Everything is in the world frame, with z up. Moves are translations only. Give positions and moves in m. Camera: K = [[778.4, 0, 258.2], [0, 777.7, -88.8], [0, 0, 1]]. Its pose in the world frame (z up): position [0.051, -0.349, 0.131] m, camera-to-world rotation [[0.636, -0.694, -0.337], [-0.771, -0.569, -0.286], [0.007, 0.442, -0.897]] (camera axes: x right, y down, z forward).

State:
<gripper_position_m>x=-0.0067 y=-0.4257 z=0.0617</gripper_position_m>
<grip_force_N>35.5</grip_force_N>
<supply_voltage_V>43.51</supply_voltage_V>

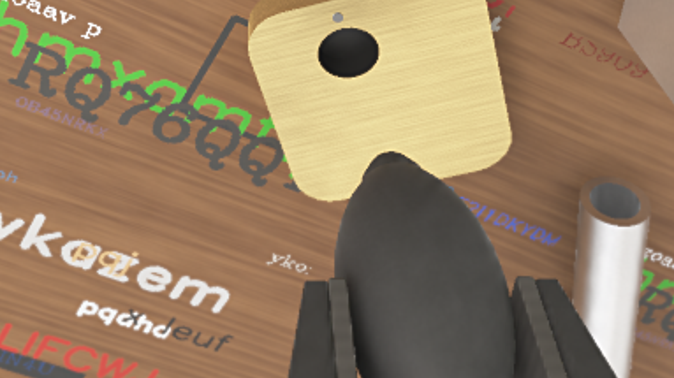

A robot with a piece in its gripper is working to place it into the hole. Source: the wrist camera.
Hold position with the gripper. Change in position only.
x=0.0000 y=0.0000 z=0.0000
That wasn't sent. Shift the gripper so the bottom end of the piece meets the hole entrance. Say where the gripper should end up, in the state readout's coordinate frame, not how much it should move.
x=-0.0056 y=-0.4191 z=0.0364
